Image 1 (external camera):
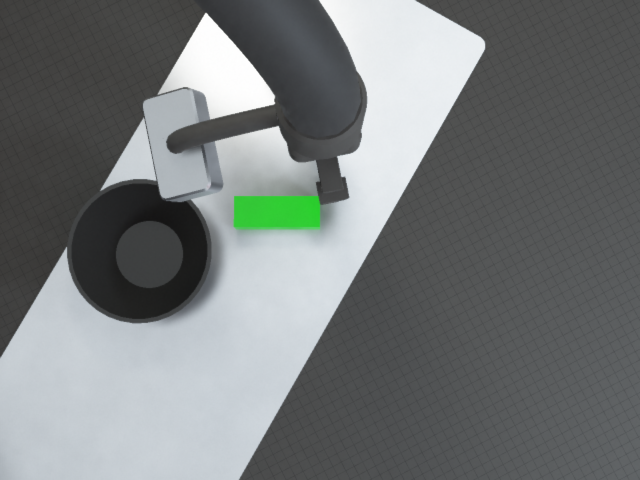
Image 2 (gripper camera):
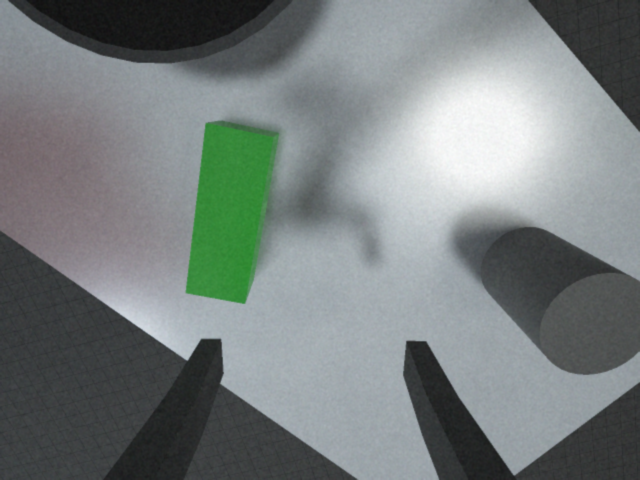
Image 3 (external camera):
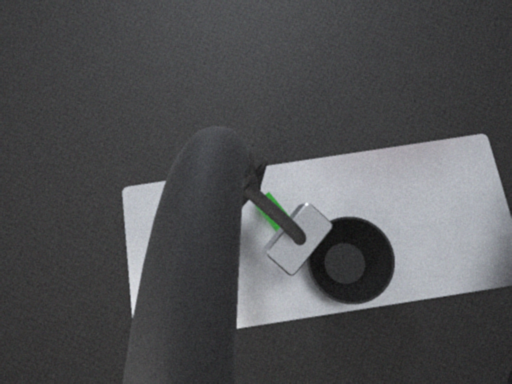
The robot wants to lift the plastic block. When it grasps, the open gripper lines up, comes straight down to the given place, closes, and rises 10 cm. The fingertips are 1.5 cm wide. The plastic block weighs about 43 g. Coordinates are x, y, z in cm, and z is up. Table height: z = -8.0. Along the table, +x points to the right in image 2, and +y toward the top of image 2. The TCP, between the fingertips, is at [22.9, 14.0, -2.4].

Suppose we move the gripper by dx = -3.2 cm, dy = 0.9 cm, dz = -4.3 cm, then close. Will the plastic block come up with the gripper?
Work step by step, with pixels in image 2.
Open fingertips: [172, 286] and [317, 287]
Their height above the table: 1.3 cm
Way in: clear.
The fingers overlap it by 1.3 cm from their tips.
Width at the pads: 2.5 cm
Once gripped, the pads press on it head-on.
Weight: about 43 g
Center of mass: [232, 212], 3.4 cm horizontally from the middle of where it's gripped
The pads can hold that.
Answer: Yes.

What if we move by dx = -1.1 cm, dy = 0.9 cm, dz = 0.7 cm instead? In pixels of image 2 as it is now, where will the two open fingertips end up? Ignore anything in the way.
[184, 345] and [378, 347]

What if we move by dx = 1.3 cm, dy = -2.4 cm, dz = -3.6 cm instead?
[270, 355] and [413, 356]

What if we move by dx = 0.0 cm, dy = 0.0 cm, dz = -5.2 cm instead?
[246, 294] and [382, 295]

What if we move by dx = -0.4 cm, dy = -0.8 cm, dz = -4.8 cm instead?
[238, 314] and [376, 315]

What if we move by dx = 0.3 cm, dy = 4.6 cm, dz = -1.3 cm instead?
[228, 226] and [412, 229]

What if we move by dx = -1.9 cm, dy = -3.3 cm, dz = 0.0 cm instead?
[179, 429] and [349, 431]

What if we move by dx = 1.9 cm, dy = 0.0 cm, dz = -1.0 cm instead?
[277, 341] and [447, 342]

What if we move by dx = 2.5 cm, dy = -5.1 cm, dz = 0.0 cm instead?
[292, 464] and [456, 465]
